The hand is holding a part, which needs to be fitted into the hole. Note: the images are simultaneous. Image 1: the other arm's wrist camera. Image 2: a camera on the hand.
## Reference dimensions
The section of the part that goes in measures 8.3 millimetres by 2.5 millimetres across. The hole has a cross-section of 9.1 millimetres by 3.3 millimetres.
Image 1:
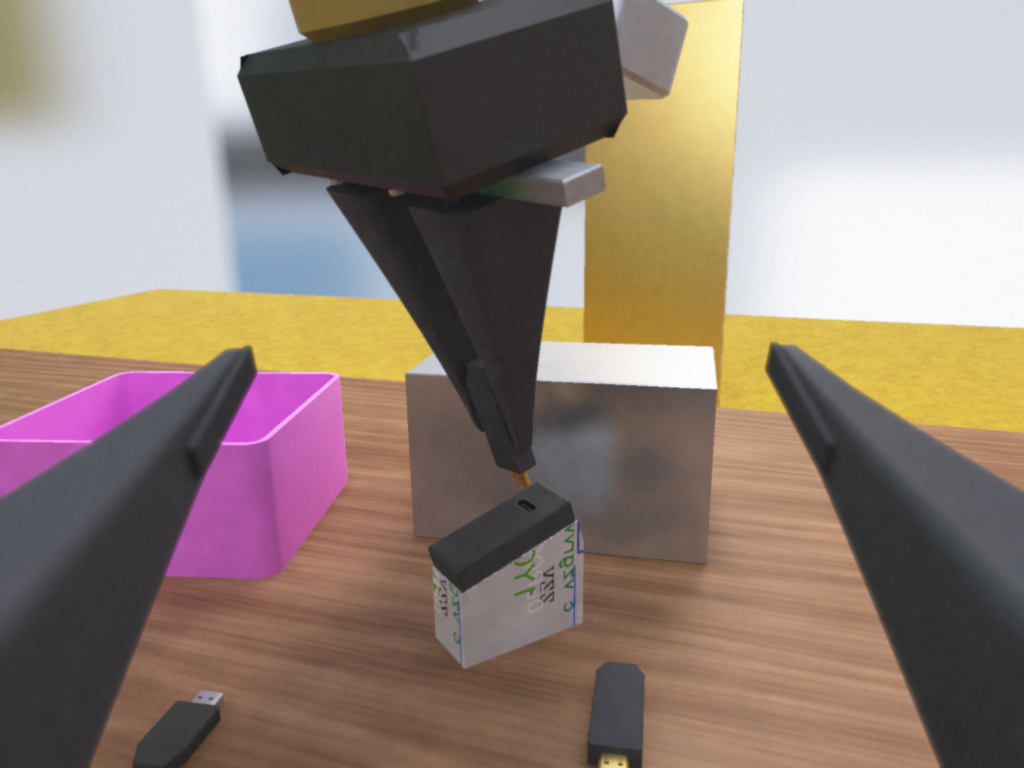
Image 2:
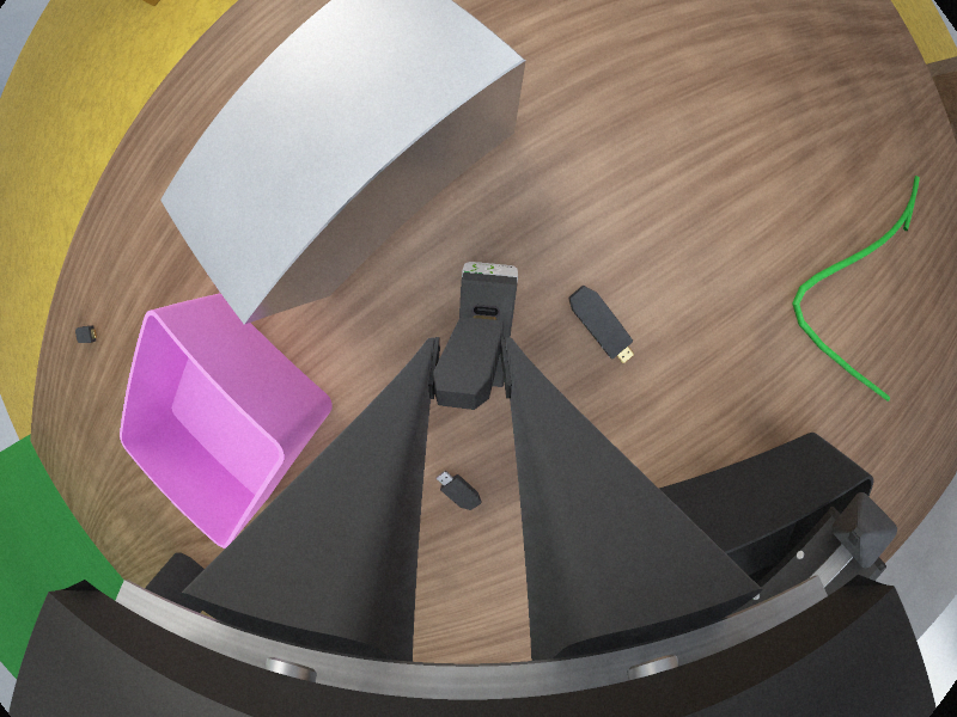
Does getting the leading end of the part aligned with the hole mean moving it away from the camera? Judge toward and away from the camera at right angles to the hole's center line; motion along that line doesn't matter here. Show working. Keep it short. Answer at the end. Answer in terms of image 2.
Image 2: tip at (484, 318), hole at (485, 311)
Image 1: tip at (523, 483), hole at (526, 505)
Let g be the gap along the axis, d the offset away from image 2's camera, and s the offset to the right in image 2
s ≈ 0.0 mm
In image 2 it looks 2.7 mm out along the axis: 0.43 g + 0.9 d = 2.7
In image 1 it looks 7.2 mm out along the axis: 0.84 g - 0.22 d - 0.5 s = 7.2
Solving: g = 8.3 mm, d = -1.0 mm
Final answer: Yes
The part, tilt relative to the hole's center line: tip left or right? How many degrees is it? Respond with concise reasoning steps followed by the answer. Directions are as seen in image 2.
Tip at (484, 318)
30 mm back along its center line: (468, 366)
If it were straight, that would be at (479, 368)
The difference has a component of 11.3 px left
At about 3.66 px/mm, that's 11.3 / 3.66 = 3.1 mm
Its back end leans asin(3.1 / 30) = 6° that way, so its tip points right
Final answer: Right, 6°
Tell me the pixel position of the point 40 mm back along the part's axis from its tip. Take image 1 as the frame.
(485, 376)
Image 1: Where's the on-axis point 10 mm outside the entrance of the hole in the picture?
(519, 481)
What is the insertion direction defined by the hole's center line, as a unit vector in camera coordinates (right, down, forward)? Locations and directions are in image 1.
[0.26, 0.88, 0.40]
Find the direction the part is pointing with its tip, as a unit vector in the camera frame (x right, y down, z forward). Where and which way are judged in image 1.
[0.31, 0.90, 0.32]
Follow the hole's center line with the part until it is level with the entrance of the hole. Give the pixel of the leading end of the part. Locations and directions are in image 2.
(486, 308)
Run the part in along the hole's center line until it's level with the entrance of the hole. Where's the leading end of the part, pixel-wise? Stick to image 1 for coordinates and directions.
(529, 504)
